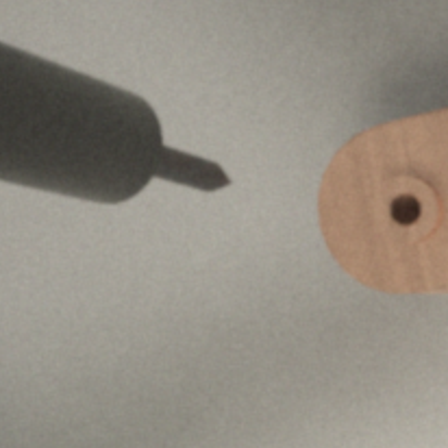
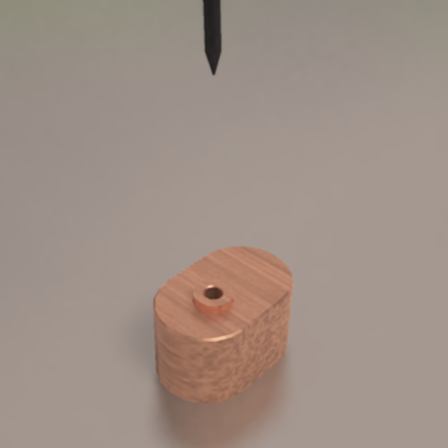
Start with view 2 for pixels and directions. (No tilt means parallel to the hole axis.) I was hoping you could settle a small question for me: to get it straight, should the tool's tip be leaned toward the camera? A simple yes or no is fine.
No
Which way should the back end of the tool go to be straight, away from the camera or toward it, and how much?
Toward the camera, 3 degrees.
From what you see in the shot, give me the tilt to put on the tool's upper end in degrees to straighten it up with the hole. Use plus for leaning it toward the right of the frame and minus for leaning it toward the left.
2°
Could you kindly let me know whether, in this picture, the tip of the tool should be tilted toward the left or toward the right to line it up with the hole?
The tip should be tilted toward the left.
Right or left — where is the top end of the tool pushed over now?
It is pushed over to the left.
